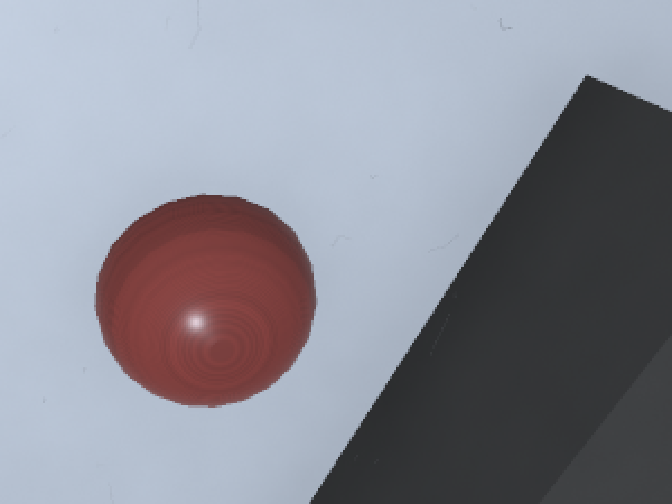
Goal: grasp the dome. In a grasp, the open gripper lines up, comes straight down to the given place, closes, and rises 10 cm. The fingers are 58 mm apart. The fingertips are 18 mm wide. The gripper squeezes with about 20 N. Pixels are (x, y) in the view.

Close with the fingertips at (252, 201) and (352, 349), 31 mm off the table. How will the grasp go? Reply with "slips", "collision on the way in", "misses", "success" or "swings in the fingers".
misses
